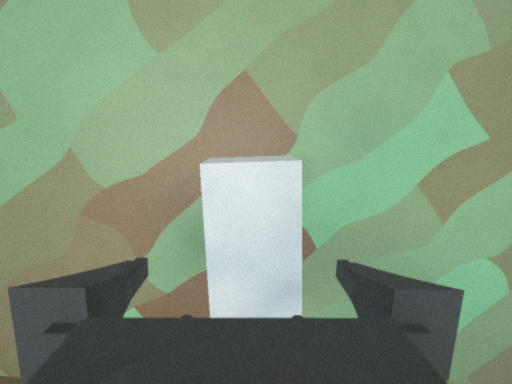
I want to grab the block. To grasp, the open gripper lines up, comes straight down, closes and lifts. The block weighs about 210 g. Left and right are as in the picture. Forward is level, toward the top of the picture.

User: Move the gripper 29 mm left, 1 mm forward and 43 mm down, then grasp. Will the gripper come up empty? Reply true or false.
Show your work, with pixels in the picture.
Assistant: Open fingertips: [124, 236] and [271, 237]
Their height above the table: 16 mm
Way in: a finger hits the block at [277, 245].
Answer: true

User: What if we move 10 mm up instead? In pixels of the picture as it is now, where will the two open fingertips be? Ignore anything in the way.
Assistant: [141, 275] and [342, 277]

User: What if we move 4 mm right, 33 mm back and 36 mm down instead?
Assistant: [176, 290] and [321, 291]
